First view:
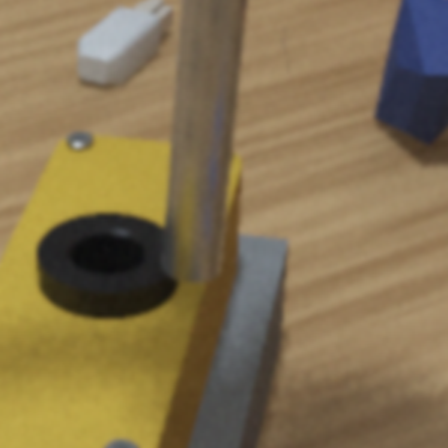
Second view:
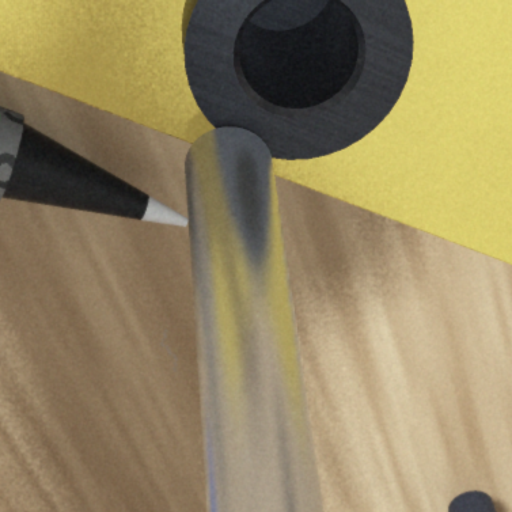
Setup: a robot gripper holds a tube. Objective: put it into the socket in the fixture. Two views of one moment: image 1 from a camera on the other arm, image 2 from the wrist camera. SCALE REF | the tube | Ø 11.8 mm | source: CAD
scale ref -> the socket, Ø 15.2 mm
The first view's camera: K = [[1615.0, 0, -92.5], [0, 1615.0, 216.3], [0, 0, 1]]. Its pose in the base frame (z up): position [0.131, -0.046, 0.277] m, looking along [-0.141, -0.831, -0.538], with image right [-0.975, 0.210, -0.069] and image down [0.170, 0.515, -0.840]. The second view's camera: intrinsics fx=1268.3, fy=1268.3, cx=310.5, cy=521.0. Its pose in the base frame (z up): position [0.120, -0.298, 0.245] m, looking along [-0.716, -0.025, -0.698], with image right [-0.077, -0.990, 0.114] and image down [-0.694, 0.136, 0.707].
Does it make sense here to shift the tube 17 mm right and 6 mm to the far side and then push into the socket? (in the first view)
No. That move goes the wrong way. Swing the tube's tail end 2.7° left, pivoting on its leading end. Move the tube 17 mm left and 6 mm to the far side. Then slide it straight in.
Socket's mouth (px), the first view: (107,250)
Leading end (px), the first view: (191,265)
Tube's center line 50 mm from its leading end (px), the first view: (210,40)
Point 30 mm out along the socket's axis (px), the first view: (107,122)
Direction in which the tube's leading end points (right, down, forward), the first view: [0.02, 0.84, 0.54]
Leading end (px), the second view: (228,166)
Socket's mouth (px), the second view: (299,55)
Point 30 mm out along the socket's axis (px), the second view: (329,178)
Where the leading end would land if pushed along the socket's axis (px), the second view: (228,164)
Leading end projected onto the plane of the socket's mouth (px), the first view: (191,267)
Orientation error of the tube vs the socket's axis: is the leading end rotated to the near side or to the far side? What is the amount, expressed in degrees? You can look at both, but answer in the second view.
Near side, 2.4°
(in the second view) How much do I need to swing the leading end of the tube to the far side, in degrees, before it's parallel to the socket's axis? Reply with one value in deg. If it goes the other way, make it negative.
2.4
